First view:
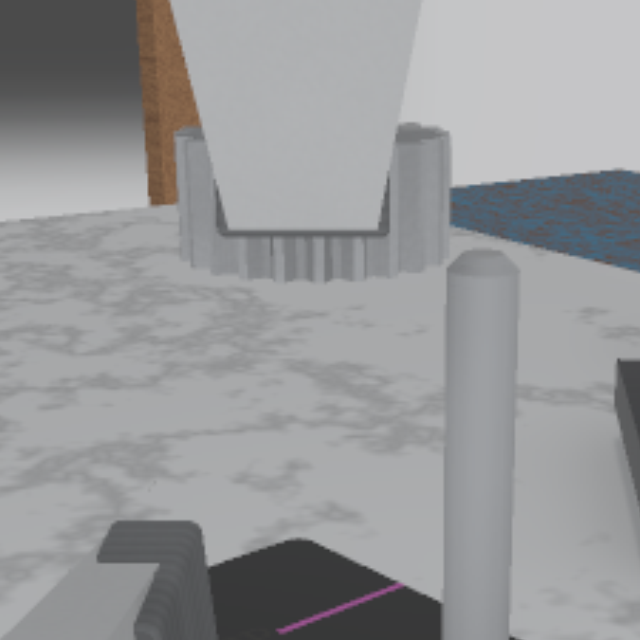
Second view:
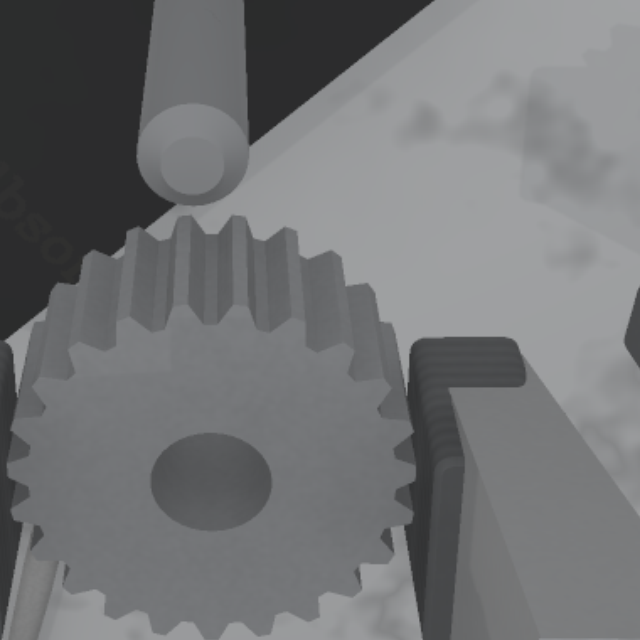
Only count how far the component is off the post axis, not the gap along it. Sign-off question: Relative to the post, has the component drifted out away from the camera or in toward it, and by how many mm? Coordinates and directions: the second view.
Out away from the camera, 20 mm

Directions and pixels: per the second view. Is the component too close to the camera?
No.

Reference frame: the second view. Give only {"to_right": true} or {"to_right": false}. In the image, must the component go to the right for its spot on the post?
{"to_right": false}

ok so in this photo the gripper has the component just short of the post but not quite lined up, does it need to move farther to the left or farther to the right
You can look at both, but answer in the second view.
farther to the left

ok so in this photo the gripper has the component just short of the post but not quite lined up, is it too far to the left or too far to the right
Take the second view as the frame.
too far to the right
